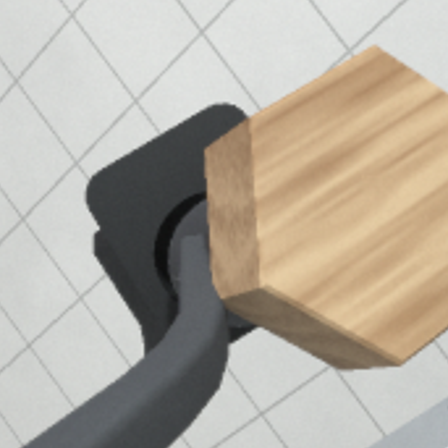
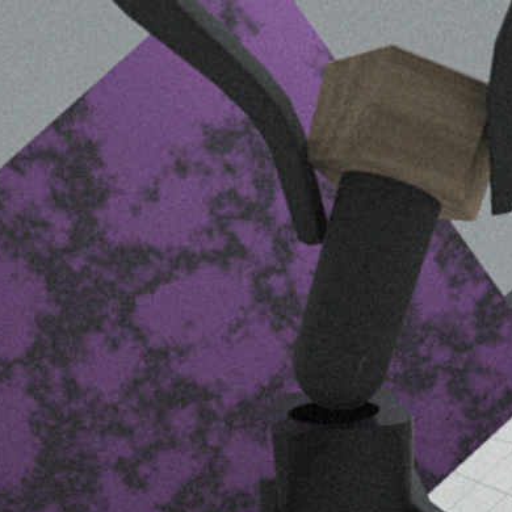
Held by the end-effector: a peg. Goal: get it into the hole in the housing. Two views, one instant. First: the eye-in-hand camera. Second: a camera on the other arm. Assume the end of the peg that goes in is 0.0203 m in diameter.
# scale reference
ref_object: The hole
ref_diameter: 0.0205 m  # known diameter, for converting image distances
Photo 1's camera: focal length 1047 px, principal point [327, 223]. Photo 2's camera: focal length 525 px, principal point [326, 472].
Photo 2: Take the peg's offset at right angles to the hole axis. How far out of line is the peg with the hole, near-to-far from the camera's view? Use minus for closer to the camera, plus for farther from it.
-2 mm
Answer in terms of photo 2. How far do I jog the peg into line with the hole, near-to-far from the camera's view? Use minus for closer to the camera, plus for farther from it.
+2 mm
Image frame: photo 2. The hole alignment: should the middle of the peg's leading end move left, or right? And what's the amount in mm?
1 mm right
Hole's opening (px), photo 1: [218, 253]
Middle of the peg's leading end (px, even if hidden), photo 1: [214, 267]
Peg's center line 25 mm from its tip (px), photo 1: [272, 245]
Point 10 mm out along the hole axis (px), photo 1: [221, 259]
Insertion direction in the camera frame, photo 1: [-0.15, -0.06, 0.99]
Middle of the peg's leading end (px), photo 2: [326, 406]
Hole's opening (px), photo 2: [333, 410]
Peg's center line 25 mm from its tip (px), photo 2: [362, 289]
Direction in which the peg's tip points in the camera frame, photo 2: [-0.29, 0.91, 0.29]
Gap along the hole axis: 1 mm
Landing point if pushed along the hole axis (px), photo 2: [327, 413]
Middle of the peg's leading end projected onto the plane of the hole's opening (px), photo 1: [214, 266]
